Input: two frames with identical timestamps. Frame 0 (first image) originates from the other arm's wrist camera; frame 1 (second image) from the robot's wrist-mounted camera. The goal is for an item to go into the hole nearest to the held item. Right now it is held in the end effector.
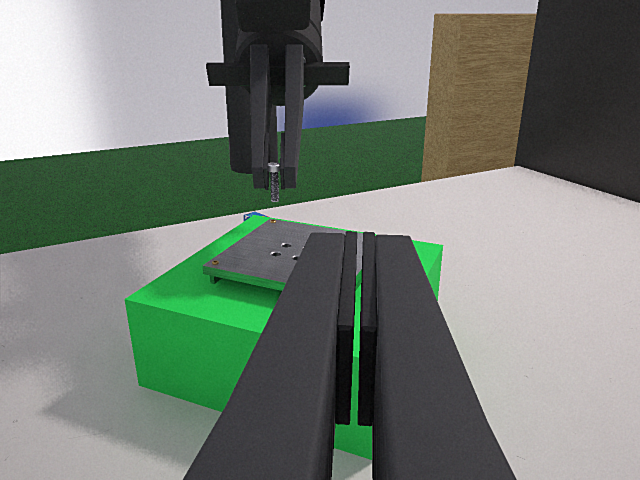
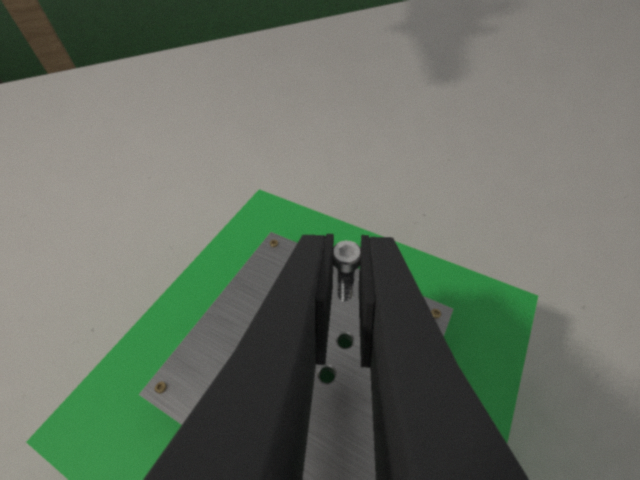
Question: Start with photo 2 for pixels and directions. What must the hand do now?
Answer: It's lined up and straight, so guide it straight in.
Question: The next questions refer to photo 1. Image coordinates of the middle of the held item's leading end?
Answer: (275, 200)
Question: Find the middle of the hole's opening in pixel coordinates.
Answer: (276, 253)
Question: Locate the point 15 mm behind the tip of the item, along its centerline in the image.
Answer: (274, 176)
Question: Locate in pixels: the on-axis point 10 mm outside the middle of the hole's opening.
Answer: (275, 238)
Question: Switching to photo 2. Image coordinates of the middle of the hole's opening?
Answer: (345, 340)
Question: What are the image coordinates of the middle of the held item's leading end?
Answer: (345, 295)
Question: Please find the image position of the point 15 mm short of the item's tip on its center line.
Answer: (346, 267)
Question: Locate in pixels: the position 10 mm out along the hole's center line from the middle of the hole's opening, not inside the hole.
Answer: (345, 328)
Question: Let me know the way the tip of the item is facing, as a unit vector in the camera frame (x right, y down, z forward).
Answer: [0.04, 0.62, 0.78]
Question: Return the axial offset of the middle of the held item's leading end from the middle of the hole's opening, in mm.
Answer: 34.3
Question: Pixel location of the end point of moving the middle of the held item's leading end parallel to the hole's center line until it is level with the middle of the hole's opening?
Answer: (343, 340)
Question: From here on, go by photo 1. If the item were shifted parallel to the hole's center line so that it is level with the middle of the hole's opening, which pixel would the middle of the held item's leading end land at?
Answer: (276, 253)
